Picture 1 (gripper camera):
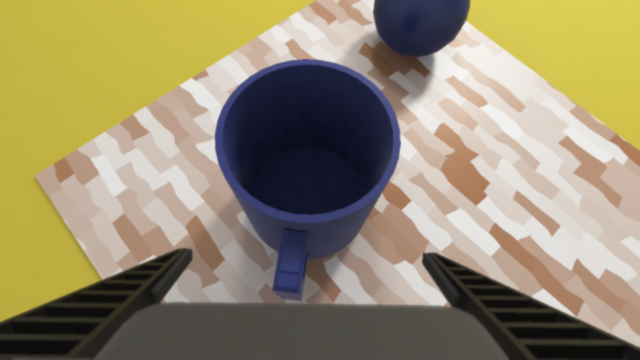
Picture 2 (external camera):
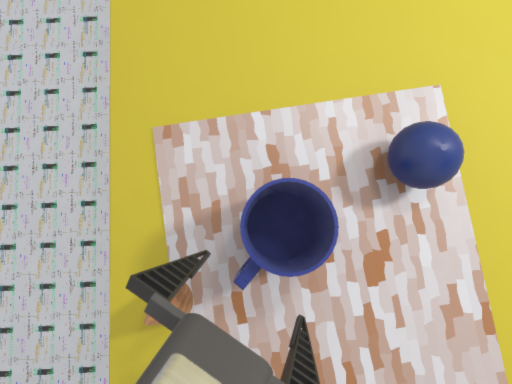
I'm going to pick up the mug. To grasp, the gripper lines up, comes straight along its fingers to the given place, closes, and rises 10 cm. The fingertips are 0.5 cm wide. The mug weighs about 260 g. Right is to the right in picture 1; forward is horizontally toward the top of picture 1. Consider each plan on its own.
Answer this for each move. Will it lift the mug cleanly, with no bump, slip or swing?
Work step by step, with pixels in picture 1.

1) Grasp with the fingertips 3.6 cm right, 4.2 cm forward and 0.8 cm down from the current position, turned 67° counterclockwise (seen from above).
Open fingertips: (350, 257) and (416, 94)
Their height above the table: 9.2 cm
Way in: clear.
The fingers overlap it by 0.4 cm from their tips.
They meet a corner or a slope.
That's too steep for friction to hold.
Answer: No.

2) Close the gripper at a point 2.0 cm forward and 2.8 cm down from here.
Open fingertips: (216, 223) and (400, 227)
Their height above the table: 7.2 cm
Way in: clear.
The fingers overlap it by 1.4 cm from their tips.
Width at the pads: 3.3 cm
Once gripped, the pads press on it head-on.
Weight: about 260 g
Center of mass: (306, 186)
The pads can hold that.
Answer: Yes.

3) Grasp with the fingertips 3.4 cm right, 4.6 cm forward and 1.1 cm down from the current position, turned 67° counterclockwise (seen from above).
Open fingertips: (345, 249) and (410, 91)
Their height above the table: 8.9 cm
Way in: clear.
The fingers overlap it by 0.8 cm from their tips.
They meet a corner or a slope.
That's too steep for friction to hold.
Answer: No.
